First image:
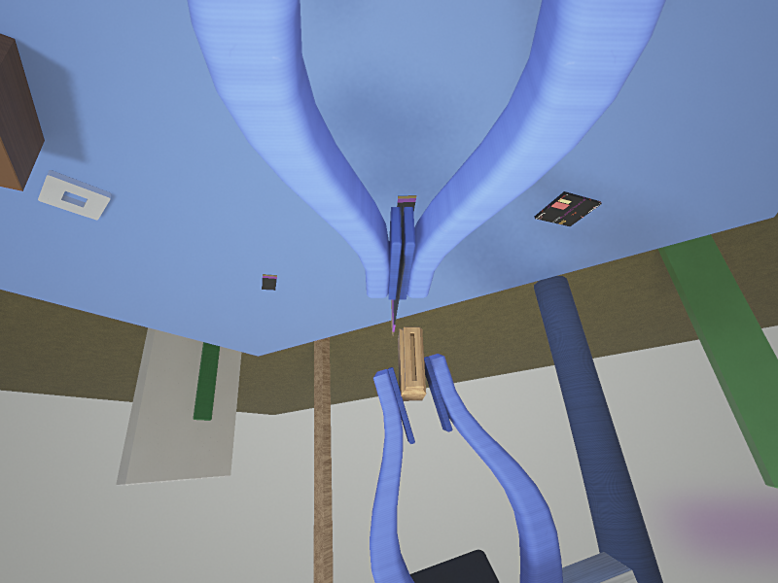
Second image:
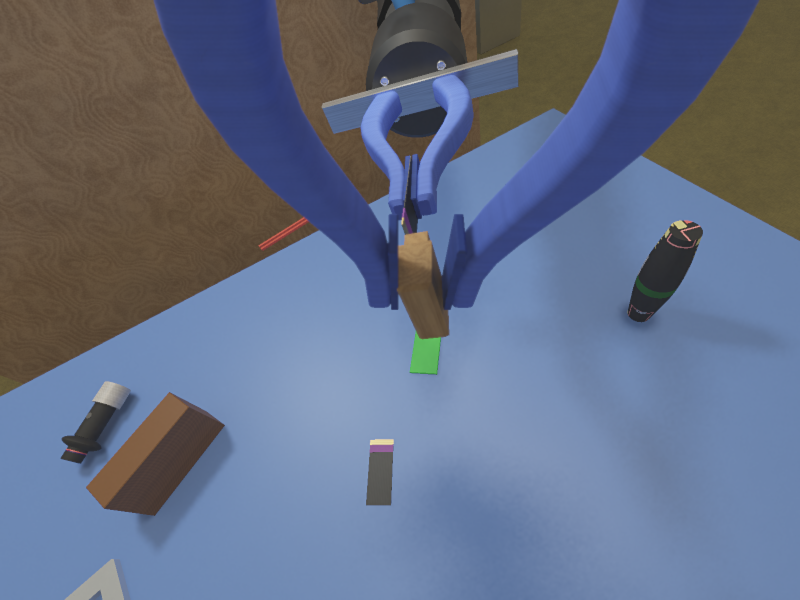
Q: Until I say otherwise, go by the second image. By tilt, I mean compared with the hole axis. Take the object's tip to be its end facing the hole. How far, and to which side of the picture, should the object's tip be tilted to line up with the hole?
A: 2° to the right

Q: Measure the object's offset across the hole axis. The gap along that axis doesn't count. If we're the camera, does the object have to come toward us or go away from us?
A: toward us

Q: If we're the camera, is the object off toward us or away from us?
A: away from us

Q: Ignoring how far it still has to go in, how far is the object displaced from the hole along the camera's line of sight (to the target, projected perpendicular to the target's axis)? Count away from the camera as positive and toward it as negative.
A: +13.4 mm

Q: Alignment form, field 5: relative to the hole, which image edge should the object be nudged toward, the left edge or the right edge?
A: Right edge

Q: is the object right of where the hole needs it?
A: no

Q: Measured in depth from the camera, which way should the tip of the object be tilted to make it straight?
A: Away from the camera
